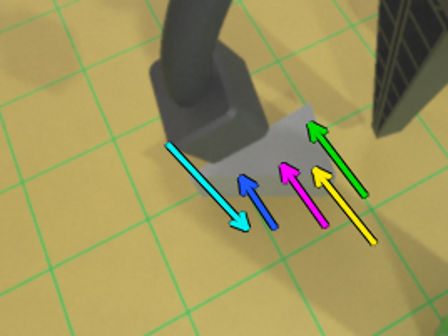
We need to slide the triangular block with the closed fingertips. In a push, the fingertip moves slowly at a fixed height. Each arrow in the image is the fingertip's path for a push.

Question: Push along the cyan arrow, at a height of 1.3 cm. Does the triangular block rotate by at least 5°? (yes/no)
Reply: yes
